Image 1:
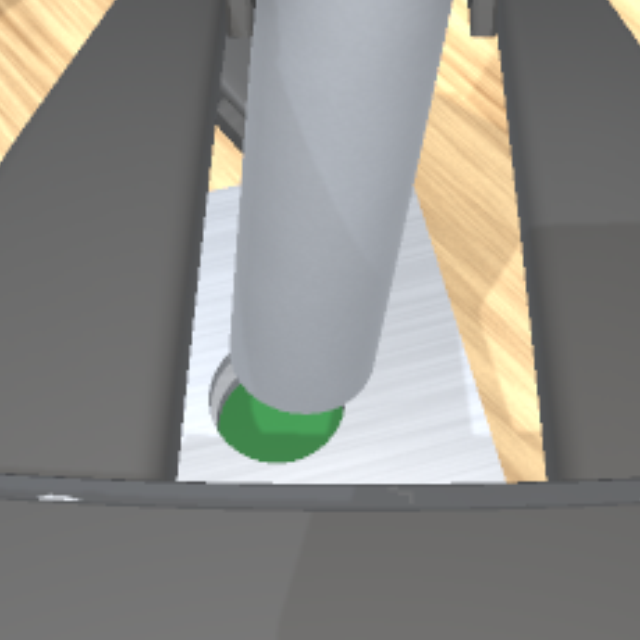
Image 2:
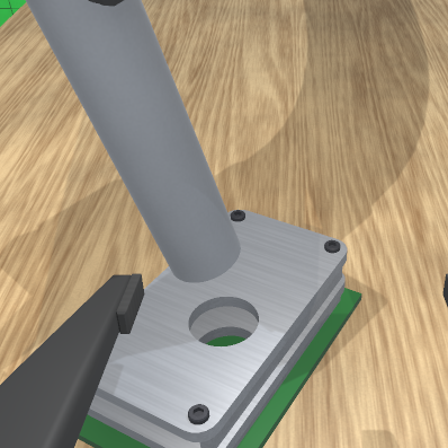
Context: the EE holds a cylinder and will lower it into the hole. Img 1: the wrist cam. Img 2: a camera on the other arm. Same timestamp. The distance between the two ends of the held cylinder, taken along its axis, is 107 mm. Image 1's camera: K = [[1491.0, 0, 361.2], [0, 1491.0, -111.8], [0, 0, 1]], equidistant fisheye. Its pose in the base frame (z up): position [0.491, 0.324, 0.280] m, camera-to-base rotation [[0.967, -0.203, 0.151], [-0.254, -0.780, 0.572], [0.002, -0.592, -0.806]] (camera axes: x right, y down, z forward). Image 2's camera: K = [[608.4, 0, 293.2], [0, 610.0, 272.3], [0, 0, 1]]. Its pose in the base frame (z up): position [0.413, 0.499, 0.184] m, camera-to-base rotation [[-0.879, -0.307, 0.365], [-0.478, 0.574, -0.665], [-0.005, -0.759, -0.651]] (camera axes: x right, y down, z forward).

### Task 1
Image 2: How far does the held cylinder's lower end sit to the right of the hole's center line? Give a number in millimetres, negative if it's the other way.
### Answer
-3.1
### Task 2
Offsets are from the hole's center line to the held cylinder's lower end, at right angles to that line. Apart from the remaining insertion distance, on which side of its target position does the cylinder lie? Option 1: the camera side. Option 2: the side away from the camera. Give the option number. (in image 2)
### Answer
2
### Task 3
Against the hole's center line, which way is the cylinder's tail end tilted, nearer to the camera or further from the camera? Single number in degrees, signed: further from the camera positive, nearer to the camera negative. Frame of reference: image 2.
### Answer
-3
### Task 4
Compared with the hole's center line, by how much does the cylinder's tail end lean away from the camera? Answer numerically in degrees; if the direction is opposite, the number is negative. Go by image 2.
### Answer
-3
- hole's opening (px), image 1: (277, 398)
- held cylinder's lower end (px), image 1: (302, 350)
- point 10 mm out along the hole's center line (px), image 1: (273, 379)
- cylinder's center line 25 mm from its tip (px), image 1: (316, 252)
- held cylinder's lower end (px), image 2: (205, 255)
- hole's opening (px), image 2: (223, 320)
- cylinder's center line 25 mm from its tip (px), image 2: (173, 187)
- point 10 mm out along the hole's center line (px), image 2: (221, 296)
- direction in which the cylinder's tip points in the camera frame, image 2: [0.23, 0.68, 0.70]
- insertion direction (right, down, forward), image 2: [0.01, 0.76, 0.65]
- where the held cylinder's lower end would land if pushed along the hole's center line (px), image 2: (212, 313)
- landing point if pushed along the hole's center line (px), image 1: (307, 396)
